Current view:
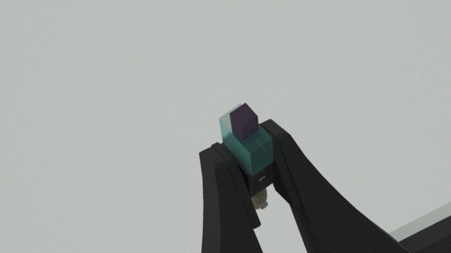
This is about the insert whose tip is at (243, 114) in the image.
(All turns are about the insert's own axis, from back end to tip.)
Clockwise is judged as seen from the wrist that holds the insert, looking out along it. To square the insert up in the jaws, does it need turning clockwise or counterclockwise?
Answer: counterclockwise

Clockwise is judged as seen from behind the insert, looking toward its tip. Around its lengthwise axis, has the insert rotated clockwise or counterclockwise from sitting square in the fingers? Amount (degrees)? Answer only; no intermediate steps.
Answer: clockwise, 10.4°

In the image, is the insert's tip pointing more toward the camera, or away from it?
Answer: toward
